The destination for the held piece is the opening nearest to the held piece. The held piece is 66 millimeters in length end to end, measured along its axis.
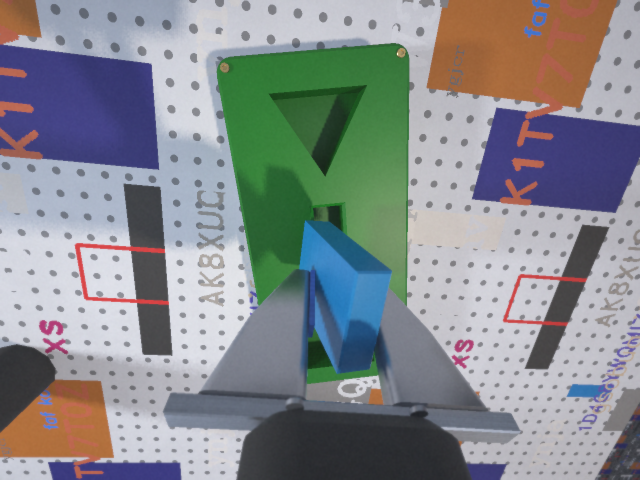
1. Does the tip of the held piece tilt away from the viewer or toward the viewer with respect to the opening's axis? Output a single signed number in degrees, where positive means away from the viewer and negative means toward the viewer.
-4
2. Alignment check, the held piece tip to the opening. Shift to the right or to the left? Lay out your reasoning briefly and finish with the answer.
Tip at (312, 256), opening at (330, 242)
Gap along the axis ≈ 21.5 mm
Pushed straight in, it lands at (310, 243)
Its miss has a component of 19.5 px to the left
Scale that way ≈ 1.57 px/mm
Offset = 19.5 / 1.57 = 12.4 mm
=> right
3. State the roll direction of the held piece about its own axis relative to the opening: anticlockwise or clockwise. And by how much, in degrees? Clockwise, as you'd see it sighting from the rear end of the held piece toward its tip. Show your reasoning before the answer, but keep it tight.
Across its tip, its midline runs from (301, 256) to (322, 256)
Matched to the opening, that would run from (301, 258) to (322, 254)
So it's rolled about 13° clockwise
=> 13° clockwise
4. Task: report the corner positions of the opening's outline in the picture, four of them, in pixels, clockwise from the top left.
(313, 208), (342, 205), (346, 273), (319, 276)
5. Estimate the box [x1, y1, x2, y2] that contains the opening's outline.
[313, 205, 346, 276]
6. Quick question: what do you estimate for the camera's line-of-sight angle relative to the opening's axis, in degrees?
20
